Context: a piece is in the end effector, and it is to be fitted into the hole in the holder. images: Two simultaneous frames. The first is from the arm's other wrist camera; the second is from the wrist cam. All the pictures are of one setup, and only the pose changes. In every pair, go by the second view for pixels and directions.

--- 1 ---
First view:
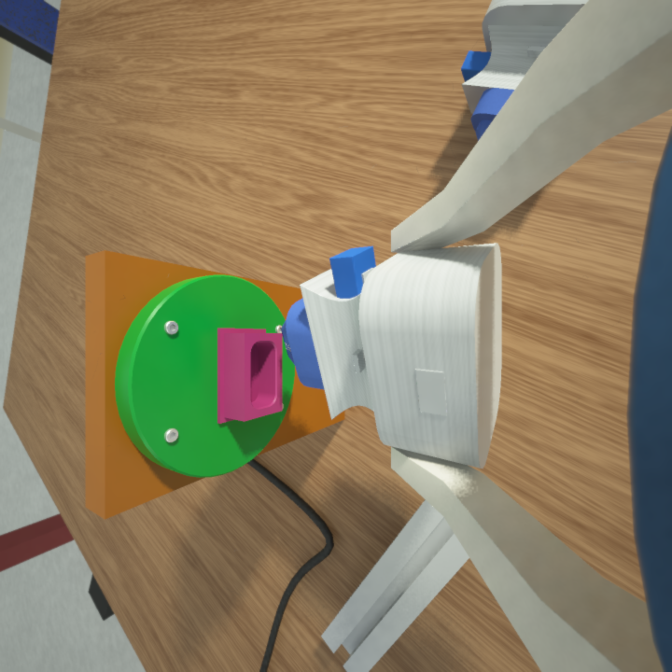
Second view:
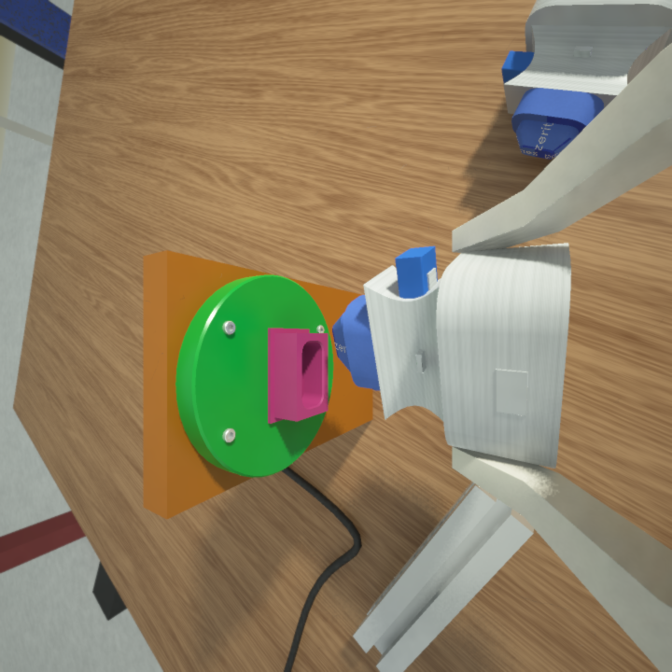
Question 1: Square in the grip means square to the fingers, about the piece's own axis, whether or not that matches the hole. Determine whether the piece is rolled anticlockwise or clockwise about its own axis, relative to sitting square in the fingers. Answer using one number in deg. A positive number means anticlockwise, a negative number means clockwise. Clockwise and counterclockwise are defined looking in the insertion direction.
25

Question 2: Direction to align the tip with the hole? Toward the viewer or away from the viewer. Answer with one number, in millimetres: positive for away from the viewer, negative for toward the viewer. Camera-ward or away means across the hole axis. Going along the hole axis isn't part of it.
-4.6

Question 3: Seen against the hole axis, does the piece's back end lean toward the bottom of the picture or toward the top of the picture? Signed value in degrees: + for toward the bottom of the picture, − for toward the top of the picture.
3

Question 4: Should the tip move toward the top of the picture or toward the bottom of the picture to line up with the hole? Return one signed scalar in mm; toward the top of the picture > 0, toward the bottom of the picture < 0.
-14.4
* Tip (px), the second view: (339, 339)
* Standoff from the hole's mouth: 8.9 mm

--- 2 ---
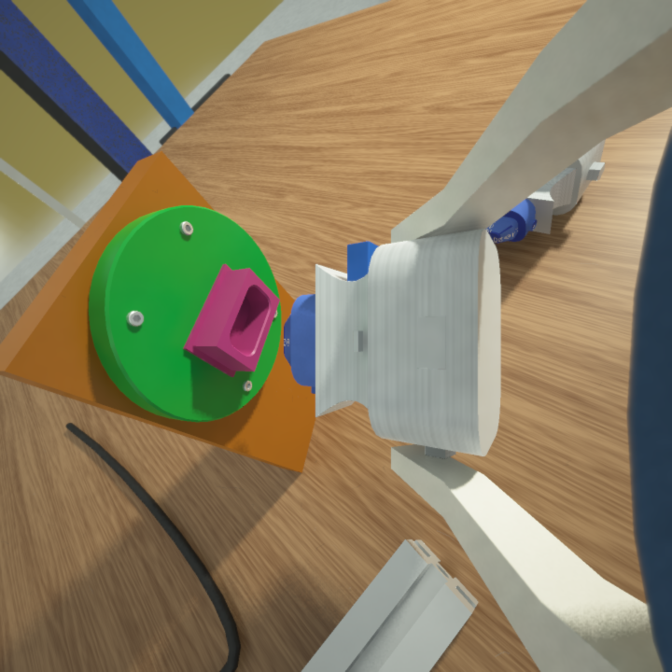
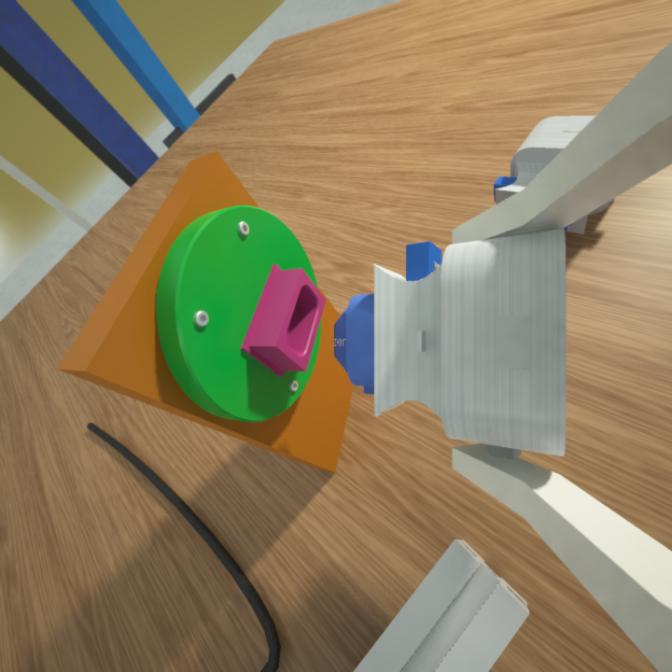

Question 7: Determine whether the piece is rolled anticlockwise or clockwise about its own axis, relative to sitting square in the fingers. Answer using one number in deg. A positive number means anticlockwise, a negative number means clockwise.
0

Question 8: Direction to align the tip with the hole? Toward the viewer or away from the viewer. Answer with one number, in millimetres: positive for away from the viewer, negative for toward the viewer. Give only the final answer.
-12.6

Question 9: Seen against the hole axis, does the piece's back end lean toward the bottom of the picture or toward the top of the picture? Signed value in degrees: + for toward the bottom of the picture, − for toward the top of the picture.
0

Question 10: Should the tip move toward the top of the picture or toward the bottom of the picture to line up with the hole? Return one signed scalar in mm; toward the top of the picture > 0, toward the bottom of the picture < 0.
8.0
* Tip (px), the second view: (339, 340)
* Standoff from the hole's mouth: 8.5 mm

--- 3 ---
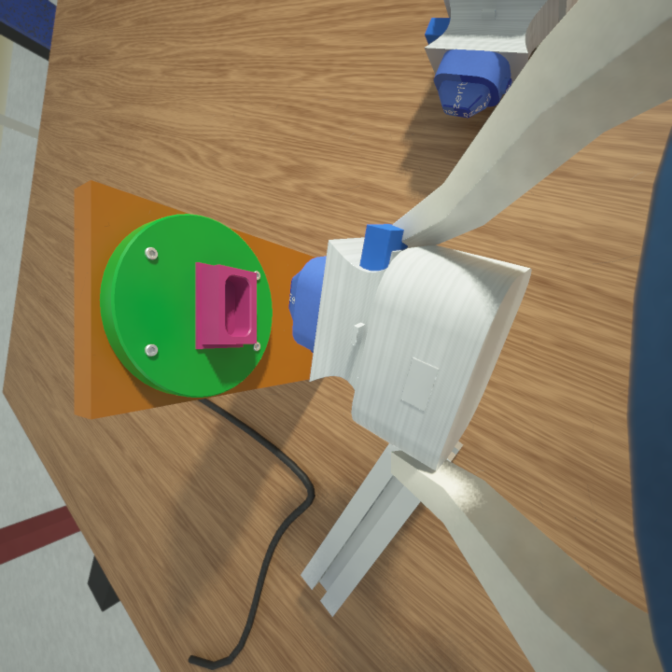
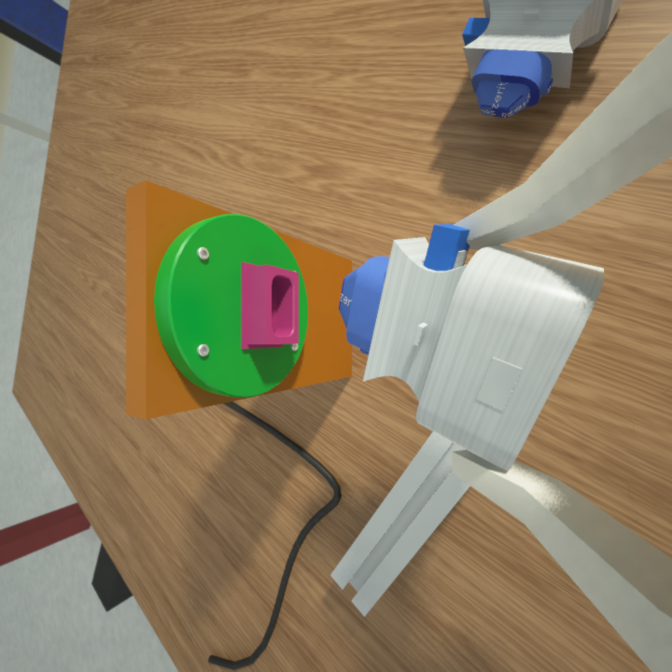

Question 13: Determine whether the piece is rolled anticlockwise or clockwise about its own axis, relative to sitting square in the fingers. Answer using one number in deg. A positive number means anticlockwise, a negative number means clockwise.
16

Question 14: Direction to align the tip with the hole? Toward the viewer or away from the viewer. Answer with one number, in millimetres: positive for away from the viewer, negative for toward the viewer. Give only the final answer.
-2.5

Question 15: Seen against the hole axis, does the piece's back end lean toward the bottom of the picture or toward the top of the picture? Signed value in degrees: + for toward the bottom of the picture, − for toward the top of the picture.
21

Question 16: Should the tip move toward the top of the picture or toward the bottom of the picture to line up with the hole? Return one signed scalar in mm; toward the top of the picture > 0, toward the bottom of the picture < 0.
-3.7
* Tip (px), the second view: (346, 293)
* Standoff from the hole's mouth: 31.1 mm
